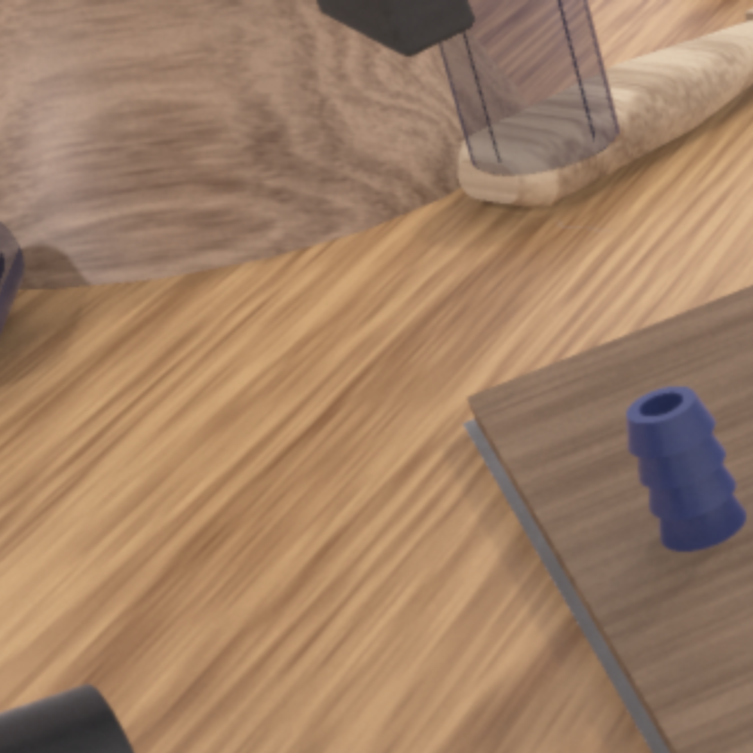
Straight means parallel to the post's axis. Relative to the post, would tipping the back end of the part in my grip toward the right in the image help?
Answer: No
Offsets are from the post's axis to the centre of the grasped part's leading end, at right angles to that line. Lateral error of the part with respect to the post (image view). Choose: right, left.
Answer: Left
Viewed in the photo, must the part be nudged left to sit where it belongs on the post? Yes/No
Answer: No
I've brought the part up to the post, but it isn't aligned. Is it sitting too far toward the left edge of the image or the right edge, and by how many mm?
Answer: The left edge, 2.1 mm
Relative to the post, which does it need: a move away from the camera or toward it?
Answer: toward
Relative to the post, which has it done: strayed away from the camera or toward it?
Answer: away
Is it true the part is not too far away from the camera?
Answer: No
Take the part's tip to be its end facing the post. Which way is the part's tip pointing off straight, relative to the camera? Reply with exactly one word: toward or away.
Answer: toward
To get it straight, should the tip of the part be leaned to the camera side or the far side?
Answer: Lean it 1.5° to the far side.
